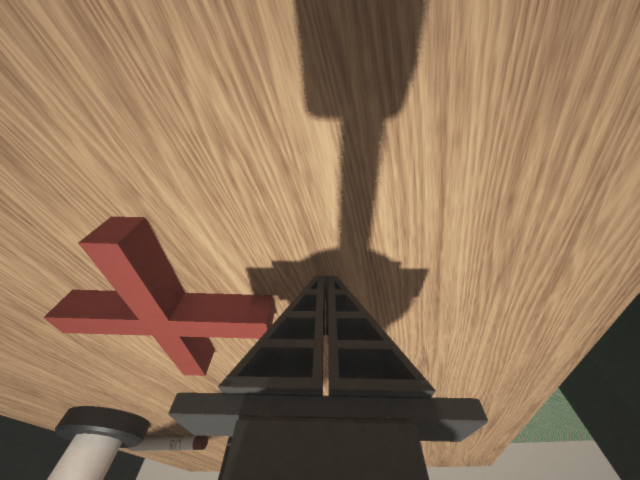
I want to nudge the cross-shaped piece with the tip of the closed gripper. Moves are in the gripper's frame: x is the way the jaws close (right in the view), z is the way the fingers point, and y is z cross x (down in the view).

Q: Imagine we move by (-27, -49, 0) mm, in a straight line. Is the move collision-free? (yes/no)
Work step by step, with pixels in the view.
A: Path of the gripper's tip: (326, 281) to (252, 191)
Height above the table: 6 mm to 6 mm
Nothing is in the way.
Answer: yes
